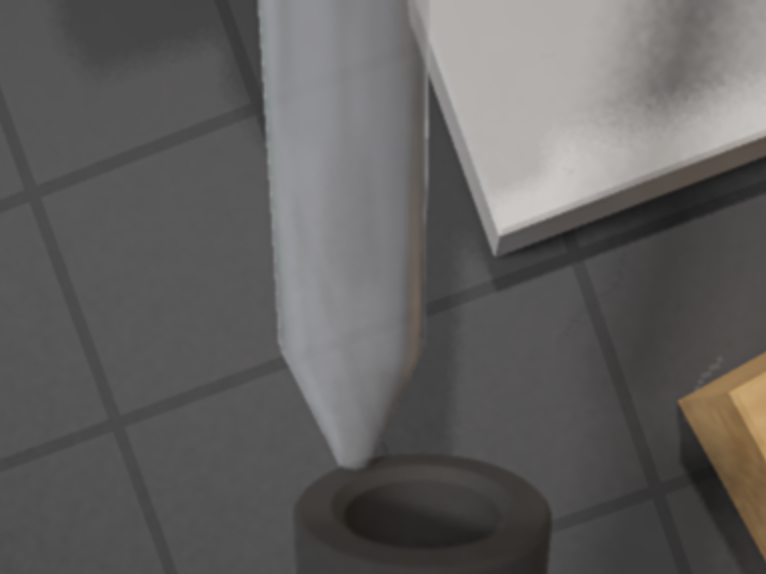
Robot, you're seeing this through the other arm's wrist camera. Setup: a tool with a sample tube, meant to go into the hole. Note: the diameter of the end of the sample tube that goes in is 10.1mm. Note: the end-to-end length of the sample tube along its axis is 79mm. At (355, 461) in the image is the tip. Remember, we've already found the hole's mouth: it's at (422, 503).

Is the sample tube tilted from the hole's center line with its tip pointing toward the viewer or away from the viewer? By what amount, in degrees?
0 deg
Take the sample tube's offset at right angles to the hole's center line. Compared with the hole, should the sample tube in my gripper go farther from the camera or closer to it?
It should go closer to the camera.
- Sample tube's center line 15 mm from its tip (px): (350, 256)
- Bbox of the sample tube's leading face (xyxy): [338, 454, 372, 468]
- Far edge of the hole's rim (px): (419, 469)
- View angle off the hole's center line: 63 deg
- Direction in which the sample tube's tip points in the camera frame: [-0.01, 0.90, 0.43]
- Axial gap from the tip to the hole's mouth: 0 mm
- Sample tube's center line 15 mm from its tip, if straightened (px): (350, 256)
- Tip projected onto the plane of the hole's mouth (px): (355, 463)
